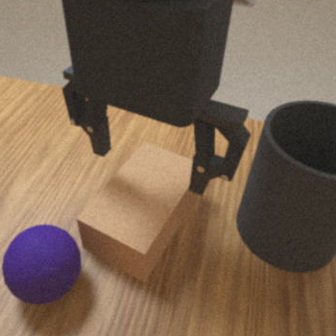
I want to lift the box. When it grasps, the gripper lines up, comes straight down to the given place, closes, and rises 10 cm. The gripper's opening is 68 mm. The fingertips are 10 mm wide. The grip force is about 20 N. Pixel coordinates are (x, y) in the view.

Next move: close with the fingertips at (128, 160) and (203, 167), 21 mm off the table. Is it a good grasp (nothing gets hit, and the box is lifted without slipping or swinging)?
No
